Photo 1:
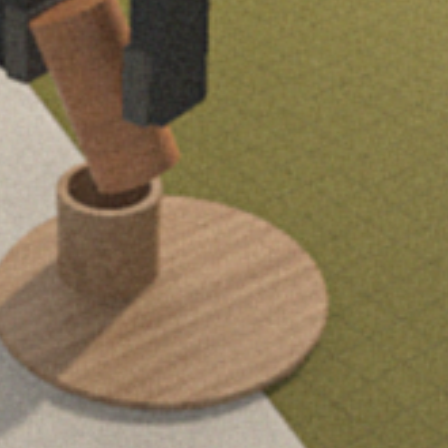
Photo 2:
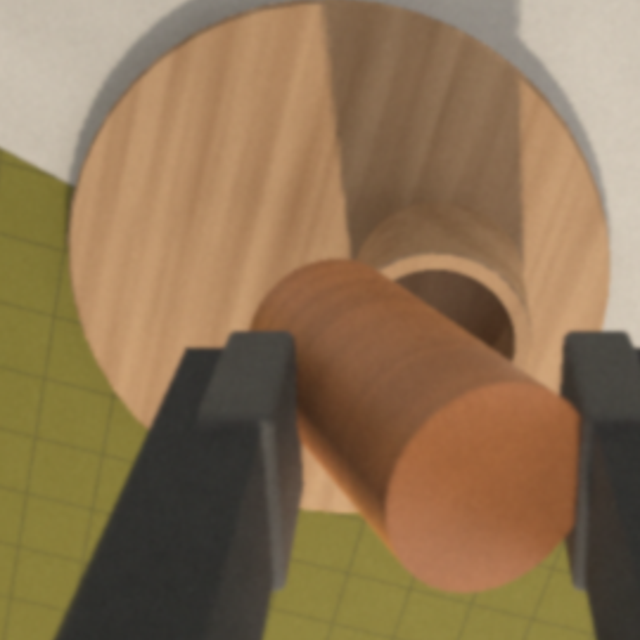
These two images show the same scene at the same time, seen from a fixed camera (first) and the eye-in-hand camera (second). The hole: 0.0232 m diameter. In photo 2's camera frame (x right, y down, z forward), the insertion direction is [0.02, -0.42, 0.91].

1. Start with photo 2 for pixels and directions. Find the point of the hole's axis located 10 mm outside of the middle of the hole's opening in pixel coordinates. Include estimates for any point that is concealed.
(434, 372)
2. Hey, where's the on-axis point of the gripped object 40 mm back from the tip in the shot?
(465, 465)
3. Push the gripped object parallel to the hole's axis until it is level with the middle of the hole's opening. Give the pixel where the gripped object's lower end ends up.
(339, 306)
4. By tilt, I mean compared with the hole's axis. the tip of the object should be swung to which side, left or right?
right
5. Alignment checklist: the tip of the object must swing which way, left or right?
right
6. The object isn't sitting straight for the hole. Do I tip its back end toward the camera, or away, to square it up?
Away
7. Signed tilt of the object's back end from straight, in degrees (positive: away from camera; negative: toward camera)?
-7°
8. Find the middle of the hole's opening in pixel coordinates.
(436, 344)
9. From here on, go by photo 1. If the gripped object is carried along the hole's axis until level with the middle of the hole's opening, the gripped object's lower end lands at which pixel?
(138, 213)
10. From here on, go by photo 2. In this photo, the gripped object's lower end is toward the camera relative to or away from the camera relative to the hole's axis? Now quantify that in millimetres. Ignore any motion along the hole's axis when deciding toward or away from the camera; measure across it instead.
toward, 4 mm
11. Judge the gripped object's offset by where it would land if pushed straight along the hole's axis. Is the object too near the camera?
Yes
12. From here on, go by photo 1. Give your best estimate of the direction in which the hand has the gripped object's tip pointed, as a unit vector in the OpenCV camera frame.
[0.37, 0.92, 0.11]
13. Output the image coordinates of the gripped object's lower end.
(138, 171)
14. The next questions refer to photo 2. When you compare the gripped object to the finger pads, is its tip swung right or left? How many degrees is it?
left, 25 degrees
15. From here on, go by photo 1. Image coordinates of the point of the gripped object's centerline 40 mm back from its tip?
(80, 29)
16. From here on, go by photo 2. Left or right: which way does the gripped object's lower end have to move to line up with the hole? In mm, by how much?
right, 15 mm
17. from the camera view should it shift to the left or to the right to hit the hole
to the right
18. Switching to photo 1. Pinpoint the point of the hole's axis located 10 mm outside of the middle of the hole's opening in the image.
(109, 153)
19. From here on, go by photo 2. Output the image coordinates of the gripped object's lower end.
(329, 341)
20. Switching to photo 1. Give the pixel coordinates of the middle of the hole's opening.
(108, 185)
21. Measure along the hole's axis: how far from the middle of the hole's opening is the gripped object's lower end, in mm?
13 mm
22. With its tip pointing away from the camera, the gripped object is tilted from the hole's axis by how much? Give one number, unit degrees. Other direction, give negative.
-15
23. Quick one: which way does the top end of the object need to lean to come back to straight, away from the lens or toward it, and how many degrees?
Toward the lens, 15°
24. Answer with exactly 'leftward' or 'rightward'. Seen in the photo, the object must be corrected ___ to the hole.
leftward
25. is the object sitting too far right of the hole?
yes
